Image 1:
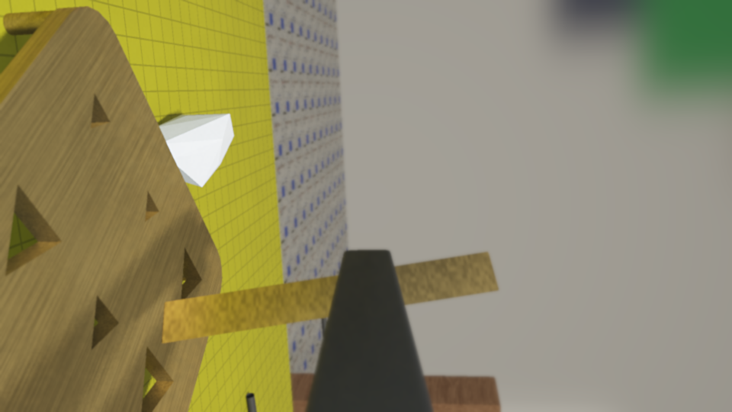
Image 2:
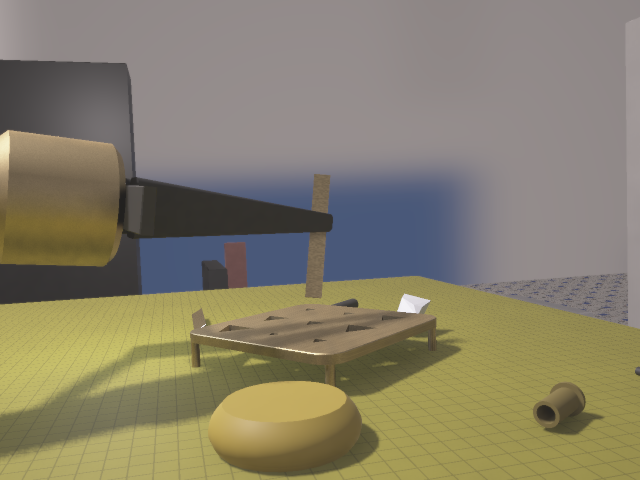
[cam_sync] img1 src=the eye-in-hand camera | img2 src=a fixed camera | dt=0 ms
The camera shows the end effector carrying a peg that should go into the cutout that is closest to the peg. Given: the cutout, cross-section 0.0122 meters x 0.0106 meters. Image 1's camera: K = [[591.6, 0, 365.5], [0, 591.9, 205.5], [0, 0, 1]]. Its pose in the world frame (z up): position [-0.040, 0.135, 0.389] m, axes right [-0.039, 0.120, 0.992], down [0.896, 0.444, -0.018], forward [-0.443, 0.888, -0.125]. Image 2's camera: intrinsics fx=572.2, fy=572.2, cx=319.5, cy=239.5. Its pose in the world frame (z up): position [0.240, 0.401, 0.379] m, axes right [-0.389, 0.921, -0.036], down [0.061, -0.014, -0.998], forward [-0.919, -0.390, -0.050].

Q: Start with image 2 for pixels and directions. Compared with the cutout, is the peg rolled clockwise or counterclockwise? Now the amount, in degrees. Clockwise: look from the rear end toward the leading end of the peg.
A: 21° clockwise
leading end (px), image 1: (167, 327)
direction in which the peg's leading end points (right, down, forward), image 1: [-0.99, 0.16, 0.01]
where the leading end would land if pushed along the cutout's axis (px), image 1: (103, 326)
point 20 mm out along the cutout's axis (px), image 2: (312, 290)

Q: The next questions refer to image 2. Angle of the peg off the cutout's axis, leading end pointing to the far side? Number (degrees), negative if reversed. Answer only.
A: -8

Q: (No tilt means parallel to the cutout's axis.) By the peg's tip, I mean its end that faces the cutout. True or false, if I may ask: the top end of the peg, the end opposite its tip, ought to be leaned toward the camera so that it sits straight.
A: True
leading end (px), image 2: (313, 297)

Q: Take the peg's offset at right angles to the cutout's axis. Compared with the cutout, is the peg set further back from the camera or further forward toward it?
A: Further forward
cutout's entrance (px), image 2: (313, 322)
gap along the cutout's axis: 15.5 mm
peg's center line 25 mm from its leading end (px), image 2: (316, 256)
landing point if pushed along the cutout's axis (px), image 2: (314, 323)

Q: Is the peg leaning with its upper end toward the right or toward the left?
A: Its upper end is leaning toward the right.

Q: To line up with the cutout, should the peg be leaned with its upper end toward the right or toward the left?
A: Its upper end should be leaned toward the left.
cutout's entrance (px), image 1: (102, 322)
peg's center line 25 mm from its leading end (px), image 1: (275, 310)

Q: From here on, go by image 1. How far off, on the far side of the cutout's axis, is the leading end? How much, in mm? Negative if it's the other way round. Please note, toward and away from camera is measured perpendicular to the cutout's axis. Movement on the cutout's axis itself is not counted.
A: +0.5
